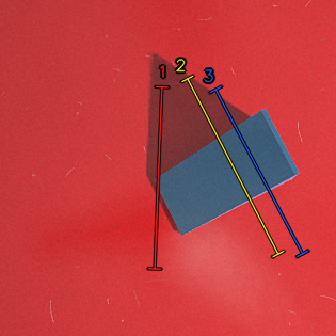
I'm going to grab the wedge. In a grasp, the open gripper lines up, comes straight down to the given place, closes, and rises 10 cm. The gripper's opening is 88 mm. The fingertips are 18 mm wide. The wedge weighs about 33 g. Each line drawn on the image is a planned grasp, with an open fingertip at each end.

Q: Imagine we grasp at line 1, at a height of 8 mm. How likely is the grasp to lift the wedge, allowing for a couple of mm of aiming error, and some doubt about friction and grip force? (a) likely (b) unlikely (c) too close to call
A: b
